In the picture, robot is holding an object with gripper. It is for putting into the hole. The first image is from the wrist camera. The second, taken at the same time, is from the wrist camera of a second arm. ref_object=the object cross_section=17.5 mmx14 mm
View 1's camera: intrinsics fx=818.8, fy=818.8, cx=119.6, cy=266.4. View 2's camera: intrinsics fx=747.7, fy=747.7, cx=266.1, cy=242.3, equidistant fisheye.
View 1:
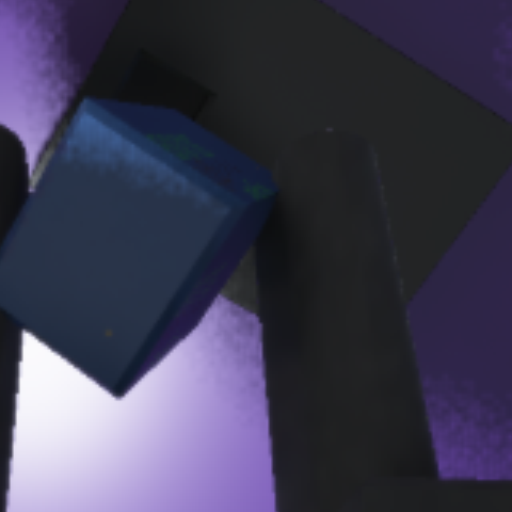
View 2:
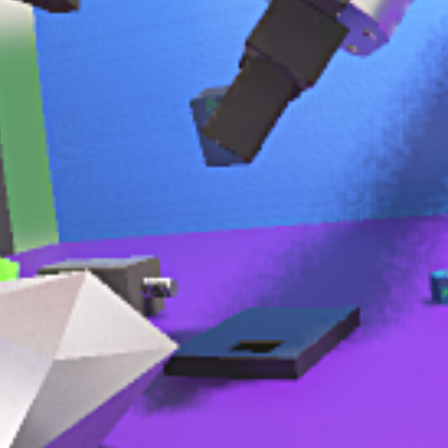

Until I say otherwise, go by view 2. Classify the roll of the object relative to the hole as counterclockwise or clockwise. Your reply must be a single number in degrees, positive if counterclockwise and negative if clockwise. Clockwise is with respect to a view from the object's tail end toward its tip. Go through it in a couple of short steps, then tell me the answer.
Across its tip, its midline runs from (216, 160) to (254, 158)
Matched to the hole, that would run from (216, 160) to (254, 158)
So it's rolled about 0°
So: 0

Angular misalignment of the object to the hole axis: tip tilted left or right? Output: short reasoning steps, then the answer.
Tip at (234, 159)
20 mm back along its center line: (222, 109)
If it were straight, that would be at (228, 106)
The difference has a component of 6.7 px left
At about 2.71 px/mm, that's 6.7 / 2.71 = 2.5 mm
Its tail end leans asin(2.5 / 20) = 7° that way, so its tip points right
So: right

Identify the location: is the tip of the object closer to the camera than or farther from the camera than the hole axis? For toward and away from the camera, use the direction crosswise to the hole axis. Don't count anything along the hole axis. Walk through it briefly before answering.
Tip at (234, 159), hole at (254, 345)
Gap along the axis ≈ 71.3 mm
Pushed straight in, it lands at (256, 344)
Its miss has a component of 1.4 px farther from the camera
Scale that way ≈ 0.67 px/mm
Offset = 1.4 / 0.67 = 2.1 mm
So: farther

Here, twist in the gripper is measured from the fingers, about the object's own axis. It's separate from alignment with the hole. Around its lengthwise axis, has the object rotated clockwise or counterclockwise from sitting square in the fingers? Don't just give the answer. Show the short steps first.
Across its tip, its midline runs from (216, 160) to (254, 158)
Square in the fingers, that would run from (214, 164) to (255, 154)
So it's rolled about 30° clockwise
So: clockwise

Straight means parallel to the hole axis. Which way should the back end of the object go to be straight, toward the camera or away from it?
Away from the camera, by 18°.
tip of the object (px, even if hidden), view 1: (187, 219)
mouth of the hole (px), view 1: (150, 119)
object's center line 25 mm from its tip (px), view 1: (108, 249)
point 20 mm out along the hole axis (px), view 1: (153, 135)
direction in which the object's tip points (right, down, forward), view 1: [0.31, -0.14, 0.94]
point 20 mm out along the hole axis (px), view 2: (248, 295)
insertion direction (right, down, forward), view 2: [0.11, 0.99, 0.13]
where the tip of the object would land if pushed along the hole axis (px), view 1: (161, 125)

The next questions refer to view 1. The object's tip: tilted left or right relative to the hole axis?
right

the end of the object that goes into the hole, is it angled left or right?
right
